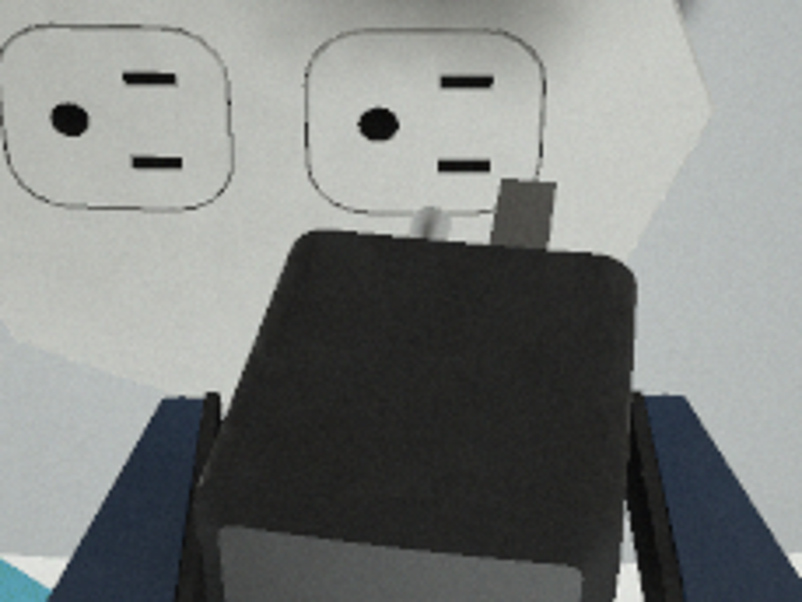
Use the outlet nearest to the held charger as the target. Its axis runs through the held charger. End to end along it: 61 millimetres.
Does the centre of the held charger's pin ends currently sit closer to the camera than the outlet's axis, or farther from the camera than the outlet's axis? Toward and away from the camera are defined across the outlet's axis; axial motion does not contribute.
Farther

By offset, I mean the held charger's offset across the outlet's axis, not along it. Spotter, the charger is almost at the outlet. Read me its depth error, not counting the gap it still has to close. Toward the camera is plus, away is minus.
-1 mm

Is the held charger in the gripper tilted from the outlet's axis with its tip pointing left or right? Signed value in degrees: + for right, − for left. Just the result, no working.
10

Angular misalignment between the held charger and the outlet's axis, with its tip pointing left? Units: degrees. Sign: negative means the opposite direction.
-10

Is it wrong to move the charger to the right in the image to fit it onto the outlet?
Yes

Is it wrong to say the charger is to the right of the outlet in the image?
No

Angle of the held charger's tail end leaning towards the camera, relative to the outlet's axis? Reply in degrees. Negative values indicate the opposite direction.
1

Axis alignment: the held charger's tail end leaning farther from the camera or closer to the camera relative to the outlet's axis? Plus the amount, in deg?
1° closer

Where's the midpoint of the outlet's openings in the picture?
[424, 124]

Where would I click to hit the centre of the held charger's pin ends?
[482, 225]

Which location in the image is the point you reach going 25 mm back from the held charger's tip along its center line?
[454, 361]

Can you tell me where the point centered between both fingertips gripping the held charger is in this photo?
[423, 428]

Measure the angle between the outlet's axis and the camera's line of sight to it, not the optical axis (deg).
32

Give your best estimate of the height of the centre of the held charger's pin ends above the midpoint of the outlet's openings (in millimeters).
21

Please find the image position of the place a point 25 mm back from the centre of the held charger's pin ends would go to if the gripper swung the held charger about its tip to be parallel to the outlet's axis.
[495, 365]

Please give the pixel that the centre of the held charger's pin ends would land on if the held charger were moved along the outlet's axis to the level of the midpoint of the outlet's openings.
[473, 128]
